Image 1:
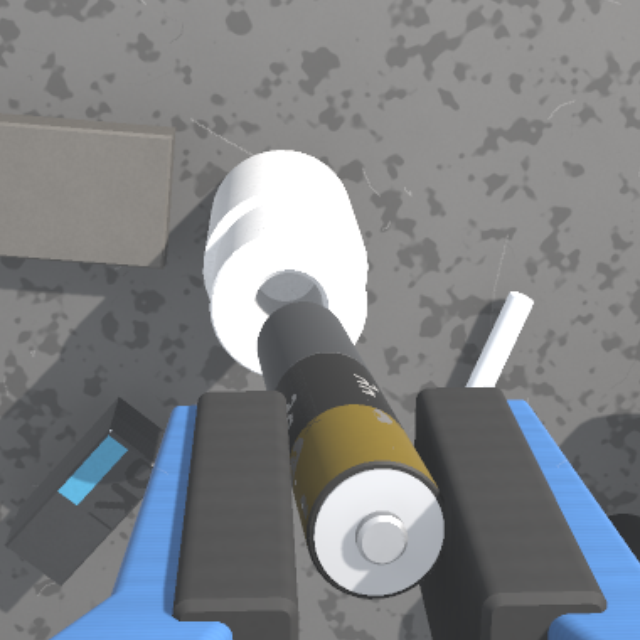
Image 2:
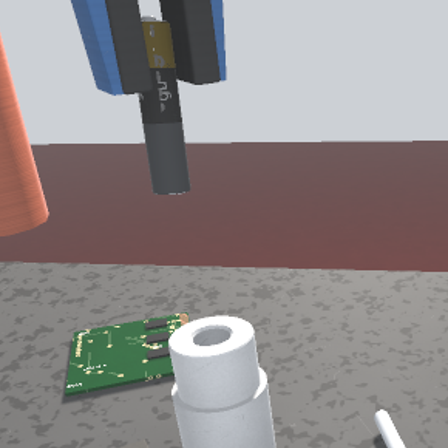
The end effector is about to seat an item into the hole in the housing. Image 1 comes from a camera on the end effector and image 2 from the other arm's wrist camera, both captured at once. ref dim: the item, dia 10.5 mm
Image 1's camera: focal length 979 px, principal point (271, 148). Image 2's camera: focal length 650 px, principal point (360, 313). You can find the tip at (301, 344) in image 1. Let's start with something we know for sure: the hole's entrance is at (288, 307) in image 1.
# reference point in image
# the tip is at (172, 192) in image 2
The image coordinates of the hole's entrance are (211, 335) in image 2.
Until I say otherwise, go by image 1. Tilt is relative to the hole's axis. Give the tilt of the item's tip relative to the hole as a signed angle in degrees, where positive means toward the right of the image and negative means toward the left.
-5°
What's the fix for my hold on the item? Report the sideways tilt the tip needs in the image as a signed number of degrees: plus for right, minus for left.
5°
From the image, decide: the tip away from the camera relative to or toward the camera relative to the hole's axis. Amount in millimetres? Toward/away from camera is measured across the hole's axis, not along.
toward, 12.0 mm
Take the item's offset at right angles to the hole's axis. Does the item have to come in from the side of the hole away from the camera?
No
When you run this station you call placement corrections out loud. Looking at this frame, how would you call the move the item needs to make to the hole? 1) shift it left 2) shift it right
1
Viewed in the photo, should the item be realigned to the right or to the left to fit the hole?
Left
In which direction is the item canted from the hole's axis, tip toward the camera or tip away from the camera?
away
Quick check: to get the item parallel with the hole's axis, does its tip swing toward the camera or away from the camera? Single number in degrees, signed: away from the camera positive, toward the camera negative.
-6
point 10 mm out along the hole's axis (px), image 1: (290, 333)
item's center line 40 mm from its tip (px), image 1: (368, 506)
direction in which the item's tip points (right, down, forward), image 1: [-0.10, -0.11, 0.99]
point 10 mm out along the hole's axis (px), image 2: (206, 305)
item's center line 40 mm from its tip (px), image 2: (151, 38)
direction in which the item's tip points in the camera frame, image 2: [0.04, 0.94, 0.33]
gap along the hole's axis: 41.1 mm
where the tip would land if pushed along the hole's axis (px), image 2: (195, 320)
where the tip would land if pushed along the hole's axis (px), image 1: (290, 235)
